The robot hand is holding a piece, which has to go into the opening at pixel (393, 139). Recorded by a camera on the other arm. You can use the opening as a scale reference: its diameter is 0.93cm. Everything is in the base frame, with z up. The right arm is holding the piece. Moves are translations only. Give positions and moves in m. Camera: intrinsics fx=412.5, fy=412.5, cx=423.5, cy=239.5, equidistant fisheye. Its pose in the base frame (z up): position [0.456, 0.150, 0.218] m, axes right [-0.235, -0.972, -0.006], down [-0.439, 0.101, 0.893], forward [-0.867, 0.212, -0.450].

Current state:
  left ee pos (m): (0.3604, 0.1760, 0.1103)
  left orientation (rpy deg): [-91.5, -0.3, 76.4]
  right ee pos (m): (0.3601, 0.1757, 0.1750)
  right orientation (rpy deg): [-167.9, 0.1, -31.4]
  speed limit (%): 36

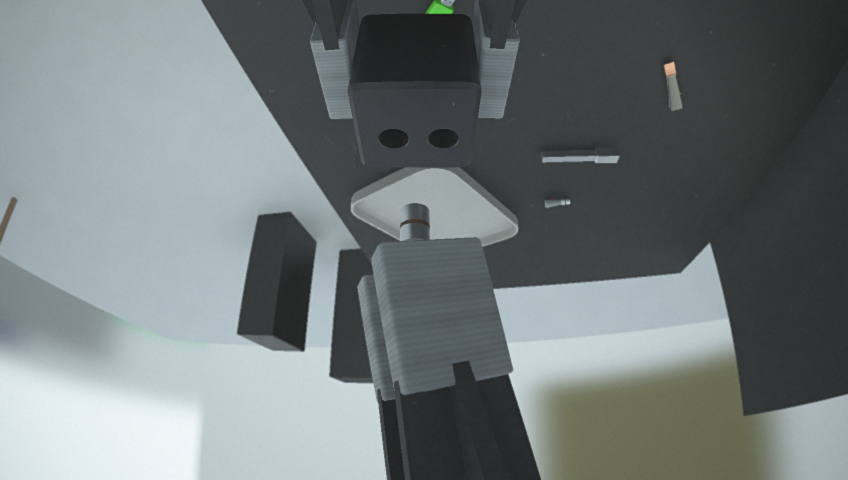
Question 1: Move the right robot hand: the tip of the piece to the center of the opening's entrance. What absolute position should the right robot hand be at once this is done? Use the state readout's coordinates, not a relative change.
(0.3635, 0.1821, 0.1505)
